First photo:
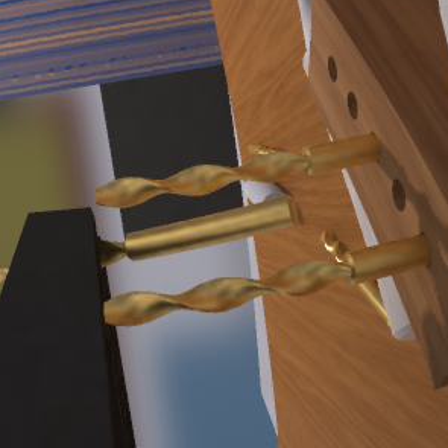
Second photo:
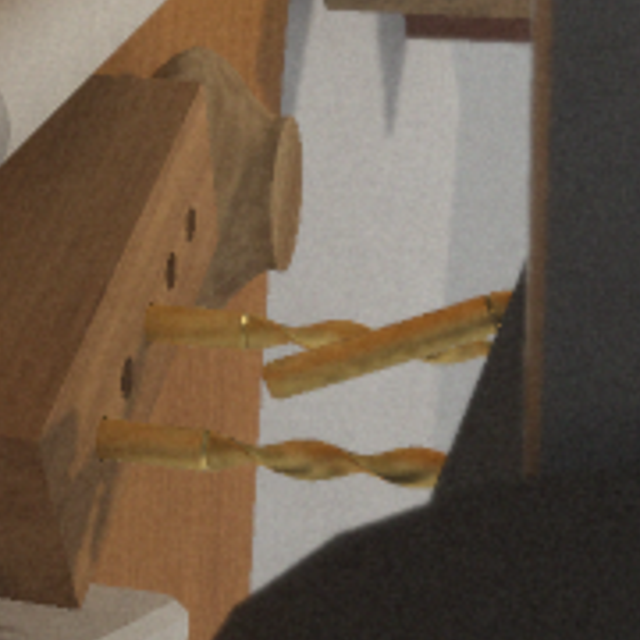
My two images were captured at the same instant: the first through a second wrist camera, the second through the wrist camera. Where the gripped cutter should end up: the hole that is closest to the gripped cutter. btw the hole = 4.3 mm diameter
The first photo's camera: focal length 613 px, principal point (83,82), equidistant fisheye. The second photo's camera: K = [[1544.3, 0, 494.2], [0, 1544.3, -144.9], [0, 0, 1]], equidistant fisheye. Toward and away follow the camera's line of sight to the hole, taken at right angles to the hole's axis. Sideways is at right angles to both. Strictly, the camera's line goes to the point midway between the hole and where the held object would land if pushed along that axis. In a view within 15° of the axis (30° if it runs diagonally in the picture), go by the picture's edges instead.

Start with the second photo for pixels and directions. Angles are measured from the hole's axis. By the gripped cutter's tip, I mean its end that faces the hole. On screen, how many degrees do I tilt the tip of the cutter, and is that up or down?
21°, up
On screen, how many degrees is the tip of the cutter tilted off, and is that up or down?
21°, down
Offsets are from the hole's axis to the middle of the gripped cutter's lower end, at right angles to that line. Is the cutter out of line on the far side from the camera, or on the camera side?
On the far side from the camera, 1 mm.
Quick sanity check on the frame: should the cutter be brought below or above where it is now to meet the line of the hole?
Below
